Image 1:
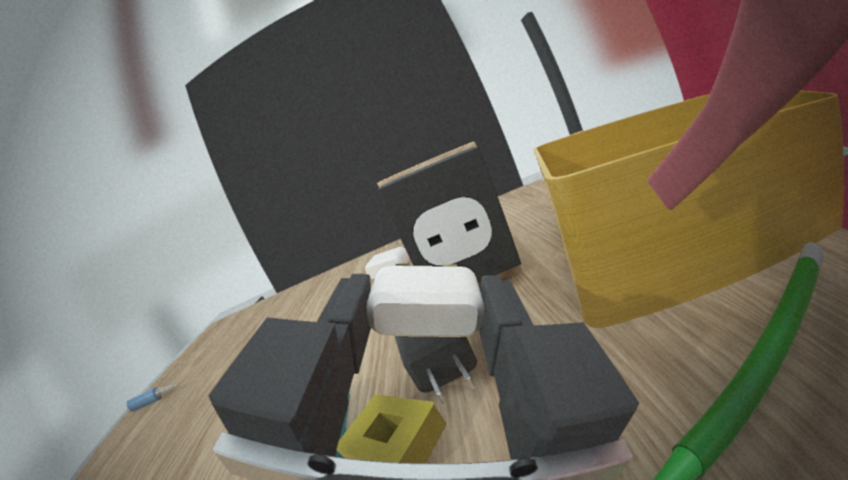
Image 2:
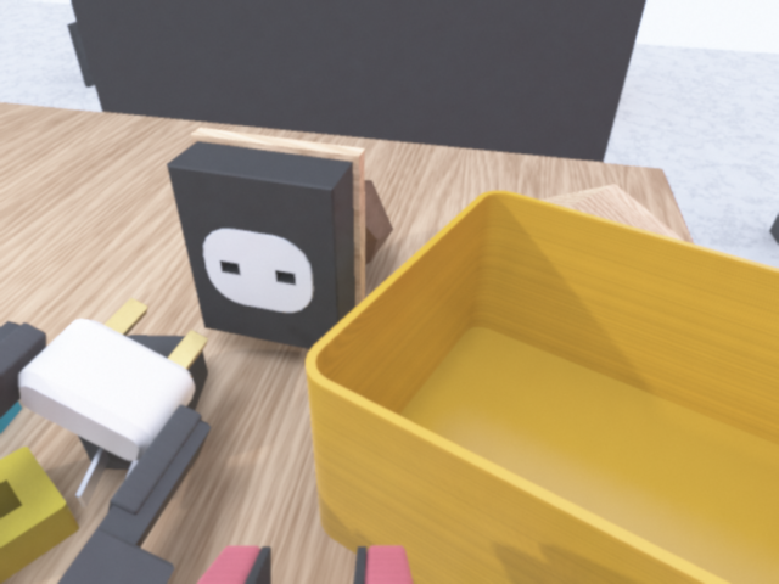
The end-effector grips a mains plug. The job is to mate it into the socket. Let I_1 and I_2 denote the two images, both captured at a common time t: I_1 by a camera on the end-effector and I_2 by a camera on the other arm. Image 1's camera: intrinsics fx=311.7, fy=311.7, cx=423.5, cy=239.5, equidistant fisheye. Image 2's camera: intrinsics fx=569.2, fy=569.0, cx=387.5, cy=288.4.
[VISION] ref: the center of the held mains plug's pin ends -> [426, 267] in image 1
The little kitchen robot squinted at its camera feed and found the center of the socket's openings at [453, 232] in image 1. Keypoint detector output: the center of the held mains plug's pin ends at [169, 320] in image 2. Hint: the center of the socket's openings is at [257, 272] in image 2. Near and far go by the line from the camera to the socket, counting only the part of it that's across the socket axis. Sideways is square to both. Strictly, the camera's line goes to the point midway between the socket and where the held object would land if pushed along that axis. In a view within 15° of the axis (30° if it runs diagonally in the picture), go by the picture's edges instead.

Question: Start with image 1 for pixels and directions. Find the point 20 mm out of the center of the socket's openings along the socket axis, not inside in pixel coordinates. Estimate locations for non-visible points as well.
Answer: [456, 243]
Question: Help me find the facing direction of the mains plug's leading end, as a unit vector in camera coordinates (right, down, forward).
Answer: [0.01, -0.33, 0.95]
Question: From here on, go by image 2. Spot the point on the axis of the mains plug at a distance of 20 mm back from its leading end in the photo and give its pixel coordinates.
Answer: [132, 363]
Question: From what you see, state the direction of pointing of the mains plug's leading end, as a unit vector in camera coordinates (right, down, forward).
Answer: [0.28, -0.61, 0.75]
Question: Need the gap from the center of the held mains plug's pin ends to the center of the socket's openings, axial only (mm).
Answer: 31
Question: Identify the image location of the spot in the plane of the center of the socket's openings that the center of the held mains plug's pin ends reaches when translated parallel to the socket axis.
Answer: [215, 268]
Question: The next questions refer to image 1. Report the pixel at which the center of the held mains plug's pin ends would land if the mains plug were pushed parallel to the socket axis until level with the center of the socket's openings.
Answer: [425, 246]
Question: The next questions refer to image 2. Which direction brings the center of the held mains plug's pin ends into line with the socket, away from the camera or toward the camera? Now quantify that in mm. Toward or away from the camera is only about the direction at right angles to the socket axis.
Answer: 12 mm toward
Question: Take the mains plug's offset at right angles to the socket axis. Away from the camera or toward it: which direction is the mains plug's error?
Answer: Away from the camera.
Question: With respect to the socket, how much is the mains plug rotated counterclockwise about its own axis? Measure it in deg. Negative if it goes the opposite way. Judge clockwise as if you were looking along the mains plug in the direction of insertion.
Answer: -24
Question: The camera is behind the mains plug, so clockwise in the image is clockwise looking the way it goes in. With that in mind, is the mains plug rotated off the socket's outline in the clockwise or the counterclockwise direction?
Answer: It's rotated off in the clockwise direction.
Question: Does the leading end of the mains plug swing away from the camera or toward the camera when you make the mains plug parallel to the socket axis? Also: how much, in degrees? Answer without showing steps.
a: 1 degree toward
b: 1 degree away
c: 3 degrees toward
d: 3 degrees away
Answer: d
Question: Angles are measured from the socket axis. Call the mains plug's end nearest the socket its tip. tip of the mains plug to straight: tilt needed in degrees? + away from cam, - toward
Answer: +3°
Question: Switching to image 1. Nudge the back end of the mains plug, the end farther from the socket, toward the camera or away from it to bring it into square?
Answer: Toward the camera
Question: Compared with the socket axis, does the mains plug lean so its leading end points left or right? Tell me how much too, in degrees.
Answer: 1 degree right
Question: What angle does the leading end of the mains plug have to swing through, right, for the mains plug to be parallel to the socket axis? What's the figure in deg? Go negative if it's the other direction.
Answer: -1
